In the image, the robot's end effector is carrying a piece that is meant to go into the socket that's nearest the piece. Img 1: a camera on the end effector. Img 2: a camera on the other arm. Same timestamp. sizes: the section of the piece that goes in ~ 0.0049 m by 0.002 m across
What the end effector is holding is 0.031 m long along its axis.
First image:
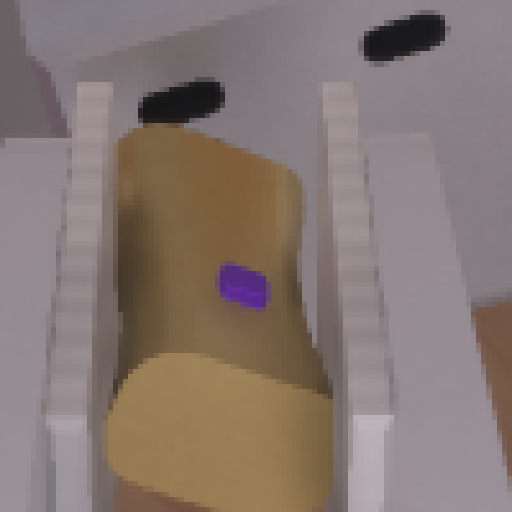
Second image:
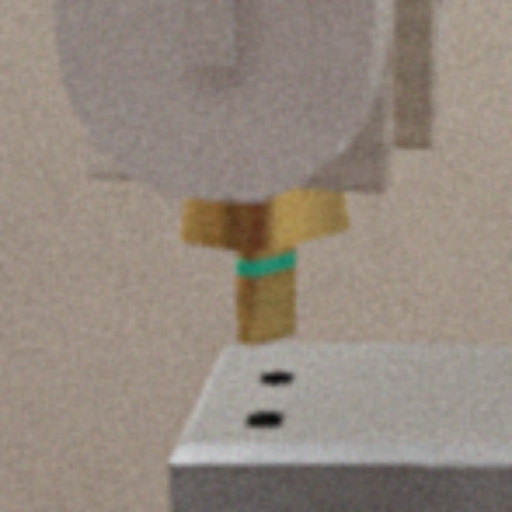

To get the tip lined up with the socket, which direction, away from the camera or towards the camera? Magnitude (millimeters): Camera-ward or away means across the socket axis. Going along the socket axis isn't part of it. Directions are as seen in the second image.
Away, 0.1 mm
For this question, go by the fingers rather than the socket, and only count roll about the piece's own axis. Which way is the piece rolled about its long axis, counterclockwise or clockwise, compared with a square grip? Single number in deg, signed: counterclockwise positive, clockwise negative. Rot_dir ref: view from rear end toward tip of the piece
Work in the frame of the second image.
-23
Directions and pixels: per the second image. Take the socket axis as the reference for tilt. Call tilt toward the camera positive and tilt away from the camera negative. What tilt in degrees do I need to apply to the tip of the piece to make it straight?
+5°
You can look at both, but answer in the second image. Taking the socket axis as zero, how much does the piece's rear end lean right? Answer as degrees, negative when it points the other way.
0
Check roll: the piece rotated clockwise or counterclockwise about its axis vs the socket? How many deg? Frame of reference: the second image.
Clockwise, 37°
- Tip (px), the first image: [192, 145]
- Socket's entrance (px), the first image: [181, 104]
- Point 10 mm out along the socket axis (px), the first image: [204, 177]
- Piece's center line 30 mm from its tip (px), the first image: [225, 427]
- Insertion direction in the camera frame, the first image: [-0.18, -0.34, 0.92]
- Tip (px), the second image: [266, 337]
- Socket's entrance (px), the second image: [265, 419]
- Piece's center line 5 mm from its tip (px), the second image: [265, 262]
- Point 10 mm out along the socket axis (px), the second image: [264, 269]
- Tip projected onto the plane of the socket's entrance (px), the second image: [267, 420]
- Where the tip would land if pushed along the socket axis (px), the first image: [180, 106]
